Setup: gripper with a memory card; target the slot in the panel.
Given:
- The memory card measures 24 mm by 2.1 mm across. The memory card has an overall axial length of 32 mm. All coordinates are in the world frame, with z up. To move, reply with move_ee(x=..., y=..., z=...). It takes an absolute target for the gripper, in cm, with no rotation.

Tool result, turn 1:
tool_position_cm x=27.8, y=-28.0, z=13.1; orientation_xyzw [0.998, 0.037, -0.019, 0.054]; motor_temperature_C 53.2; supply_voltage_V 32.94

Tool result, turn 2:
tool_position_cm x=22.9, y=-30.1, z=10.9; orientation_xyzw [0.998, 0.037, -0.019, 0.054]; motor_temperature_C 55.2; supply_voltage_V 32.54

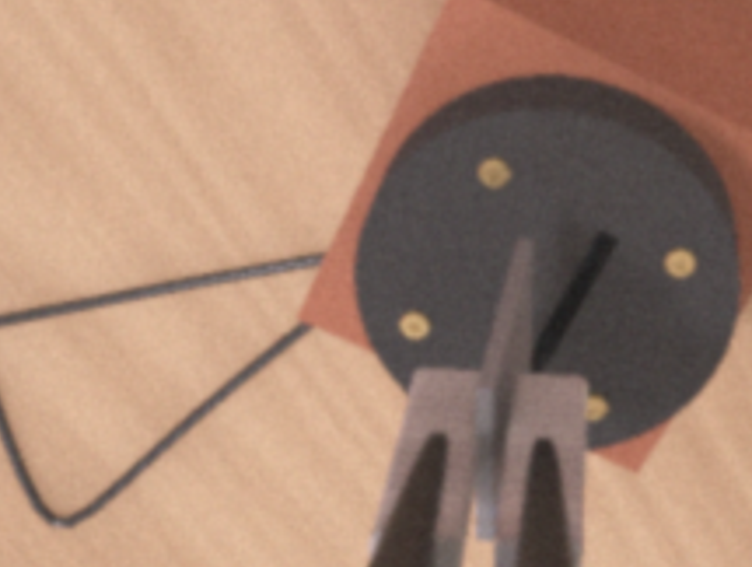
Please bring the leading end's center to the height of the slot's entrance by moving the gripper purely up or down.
move_ee(x=22.9, y=-30.1, z=10.1)

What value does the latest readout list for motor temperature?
55.2 C
